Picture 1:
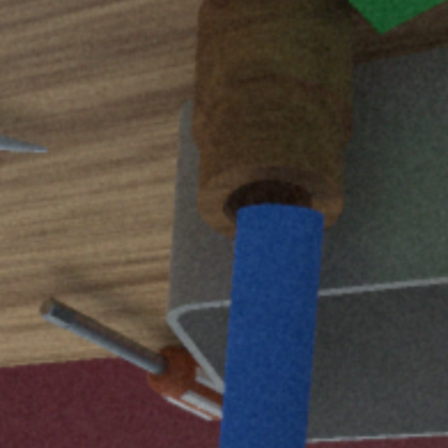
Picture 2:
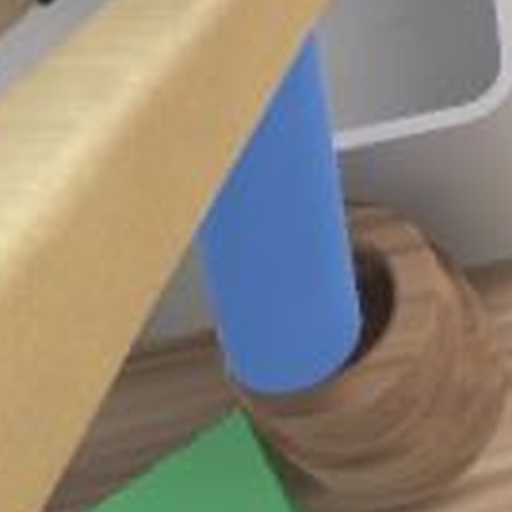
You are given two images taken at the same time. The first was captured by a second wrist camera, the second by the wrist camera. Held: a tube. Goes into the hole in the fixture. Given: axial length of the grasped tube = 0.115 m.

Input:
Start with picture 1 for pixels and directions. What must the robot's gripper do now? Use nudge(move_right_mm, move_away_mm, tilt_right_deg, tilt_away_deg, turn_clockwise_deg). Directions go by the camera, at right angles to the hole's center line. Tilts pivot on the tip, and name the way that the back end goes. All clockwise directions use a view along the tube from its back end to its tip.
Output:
nudge(-2.1, 4.8, 3, -20, 0)

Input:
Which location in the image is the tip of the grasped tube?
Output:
[280, 214]

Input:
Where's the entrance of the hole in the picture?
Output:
[269, 207]

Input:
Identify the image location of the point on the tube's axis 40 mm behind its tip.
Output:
[263, 424]

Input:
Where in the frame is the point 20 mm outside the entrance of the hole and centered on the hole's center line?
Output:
[267, 298]

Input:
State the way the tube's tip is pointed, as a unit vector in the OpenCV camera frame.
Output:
[0.08, -1.00, -0.01]

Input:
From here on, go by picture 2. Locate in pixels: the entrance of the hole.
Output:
[327, 306]

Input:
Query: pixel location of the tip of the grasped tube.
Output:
[293, 334]

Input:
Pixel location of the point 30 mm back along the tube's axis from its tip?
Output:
[262, 177]

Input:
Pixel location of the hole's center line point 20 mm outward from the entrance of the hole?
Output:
[285, 258]

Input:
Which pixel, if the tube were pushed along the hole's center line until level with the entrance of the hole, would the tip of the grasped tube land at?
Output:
[303, 344]

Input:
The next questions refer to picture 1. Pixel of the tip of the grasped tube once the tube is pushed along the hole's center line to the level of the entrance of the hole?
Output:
[281, 193]

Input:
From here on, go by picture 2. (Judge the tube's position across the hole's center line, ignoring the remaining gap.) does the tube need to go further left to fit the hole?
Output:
no

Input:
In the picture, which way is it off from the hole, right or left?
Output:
left
